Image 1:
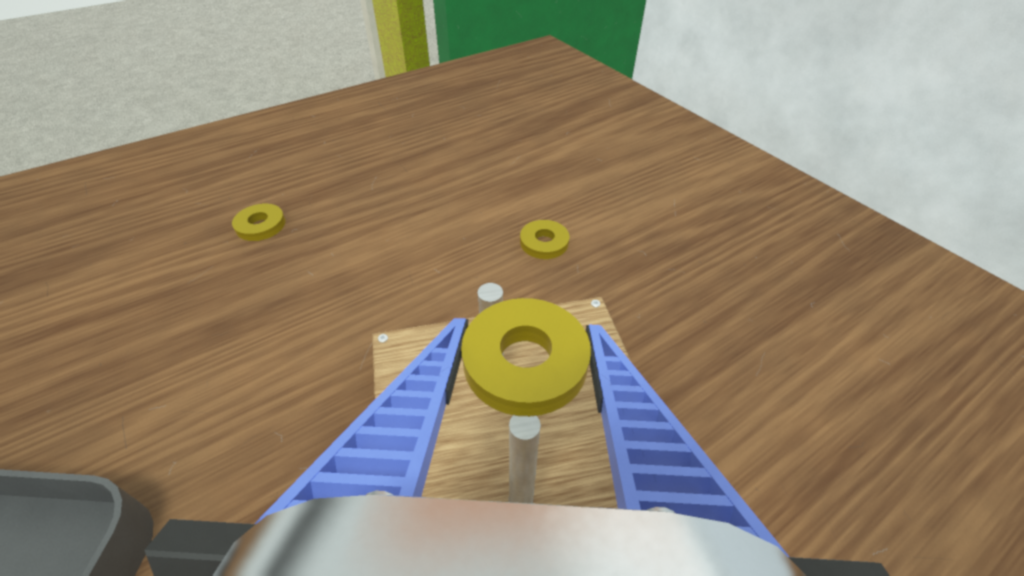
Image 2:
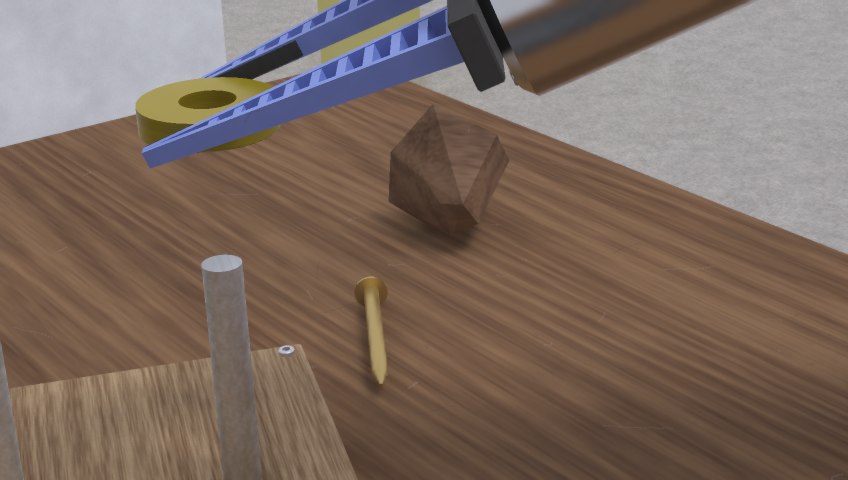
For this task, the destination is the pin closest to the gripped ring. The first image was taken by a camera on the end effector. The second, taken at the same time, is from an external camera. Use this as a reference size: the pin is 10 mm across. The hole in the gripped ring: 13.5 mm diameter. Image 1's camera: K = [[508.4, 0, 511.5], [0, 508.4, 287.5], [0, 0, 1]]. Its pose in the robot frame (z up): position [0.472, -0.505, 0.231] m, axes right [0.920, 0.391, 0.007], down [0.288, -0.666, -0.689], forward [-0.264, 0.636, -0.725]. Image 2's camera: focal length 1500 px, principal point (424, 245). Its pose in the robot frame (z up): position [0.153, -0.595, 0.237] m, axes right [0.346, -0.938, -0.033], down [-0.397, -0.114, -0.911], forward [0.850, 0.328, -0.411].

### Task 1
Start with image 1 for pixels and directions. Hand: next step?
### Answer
It's lined up and straight, so slide it straight on.
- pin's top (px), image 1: (524, 424)
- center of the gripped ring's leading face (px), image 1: (525, 361)
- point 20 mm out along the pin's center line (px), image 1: (526, 390)
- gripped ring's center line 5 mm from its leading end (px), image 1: (525, 350)
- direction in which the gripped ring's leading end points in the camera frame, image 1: [-0.01, 0.69, 0.73]
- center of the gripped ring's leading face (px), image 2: (210, 127)
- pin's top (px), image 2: (221, 263)
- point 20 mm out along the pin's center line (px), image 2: (214, 187)
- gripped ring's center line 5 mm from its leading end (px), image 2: (208, 107)
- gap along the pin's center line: 35 mm
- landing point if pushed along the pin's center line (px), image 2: (223, 264)
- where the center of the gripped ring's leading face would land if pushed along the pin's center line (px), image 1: (522, 426)
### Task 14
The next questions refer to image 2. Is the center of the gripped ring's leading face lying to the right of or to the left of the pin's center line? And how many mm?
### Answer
0 mm
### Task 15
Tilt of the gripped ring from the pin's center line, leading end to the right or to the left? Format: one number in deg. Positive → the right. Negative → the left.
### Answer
0
